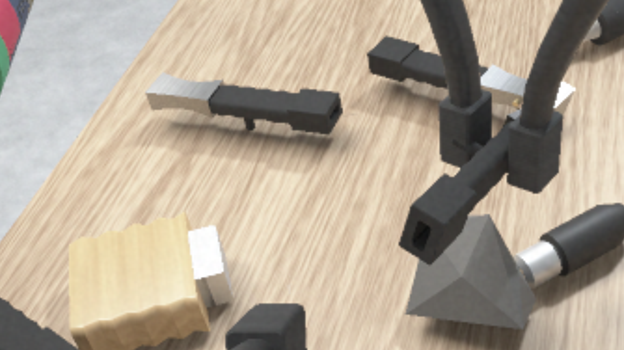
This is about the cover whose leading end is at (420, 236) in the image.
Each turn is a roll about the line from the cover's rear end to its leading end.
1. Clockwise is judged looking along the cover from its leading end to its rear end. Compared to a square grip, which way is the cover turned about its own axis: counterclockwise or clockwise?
Clockwise
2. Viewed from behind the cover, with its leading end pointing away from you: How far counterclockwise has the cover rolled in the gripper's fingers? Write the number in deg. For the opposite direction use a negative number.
+16
